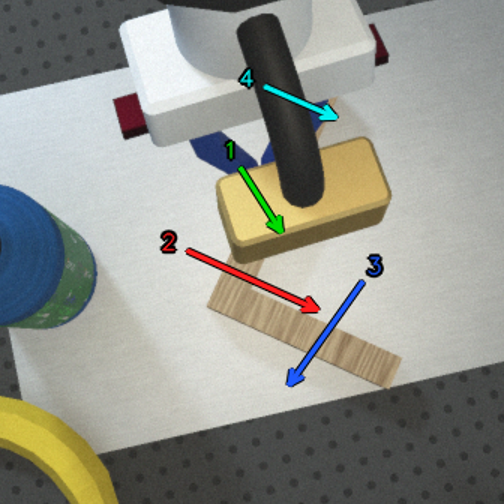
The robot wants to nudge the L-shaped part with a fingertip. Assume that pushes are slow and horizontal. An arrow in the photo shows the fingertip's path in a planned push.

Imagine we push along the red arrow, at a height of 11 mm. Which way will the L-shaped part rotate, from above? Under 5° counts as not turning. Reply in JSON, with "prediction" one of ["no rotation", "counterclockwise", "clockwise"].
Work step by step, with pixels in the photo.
The push goes from (188, 251) to (316, 309).
In the photo, it goes mostly right.
The center of mass is at (290, 249).
The push's line passes below the center of mass.
Pushing right, below the center of mass, turns it counterclockwise.
Answer: {"prediction": "counterclockwise"}
